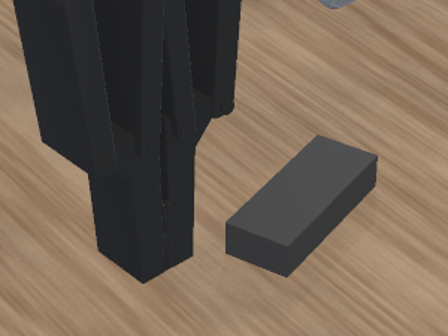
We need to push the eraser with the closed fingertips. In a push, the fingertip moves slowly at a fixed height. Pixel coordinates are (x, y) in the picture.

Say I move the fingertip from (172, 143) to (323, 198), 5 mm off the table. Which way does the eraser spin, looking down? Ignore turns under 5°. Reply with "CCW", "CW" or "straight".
CW

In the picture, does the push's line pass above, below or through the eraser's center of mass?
Above it

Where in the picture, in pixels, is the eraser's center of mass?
(302, 203)

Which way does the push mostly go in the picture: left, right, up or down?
right
